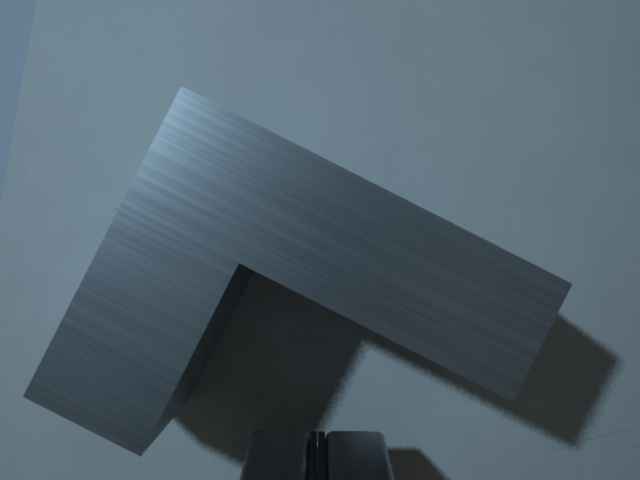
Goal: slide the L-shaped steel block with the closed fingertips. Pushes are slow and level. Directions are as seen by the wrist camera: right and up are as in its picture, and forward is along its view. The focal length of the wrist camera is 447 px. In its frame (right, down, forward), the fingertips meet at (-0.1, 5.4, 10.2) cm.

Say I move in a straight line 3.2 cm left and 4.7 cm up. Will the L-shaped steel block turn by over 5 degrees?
Yes
